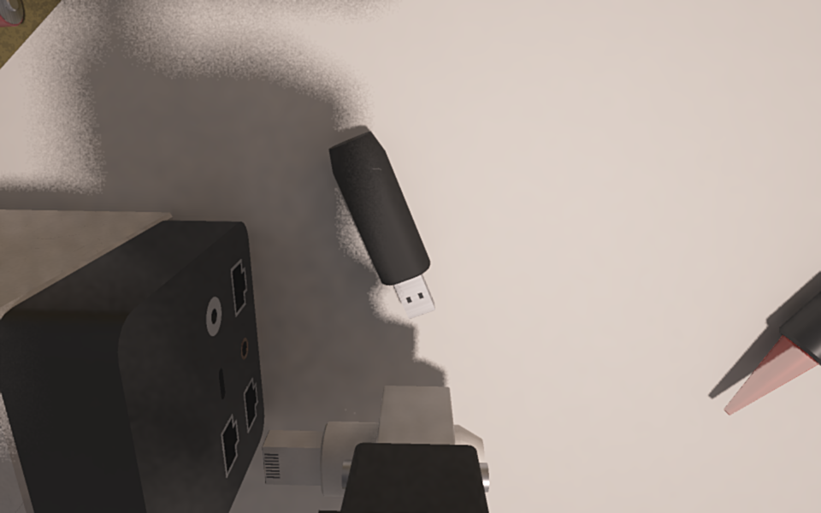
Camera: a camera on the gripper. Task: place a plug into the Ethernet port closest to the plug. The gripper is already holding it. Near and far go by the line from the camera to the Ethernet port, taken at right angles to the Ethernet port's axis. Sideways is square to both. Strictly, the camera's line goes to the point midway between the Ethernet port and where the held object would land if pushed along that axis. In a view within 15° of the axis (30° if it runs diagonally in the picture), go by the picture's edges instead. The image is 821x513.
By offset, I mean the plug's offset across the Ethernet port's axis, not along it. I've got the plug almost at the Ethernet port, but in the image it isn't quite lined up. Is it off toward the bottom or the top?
bottom
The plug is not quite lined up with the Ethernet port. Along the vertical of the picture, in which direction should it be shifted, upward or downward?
Upward
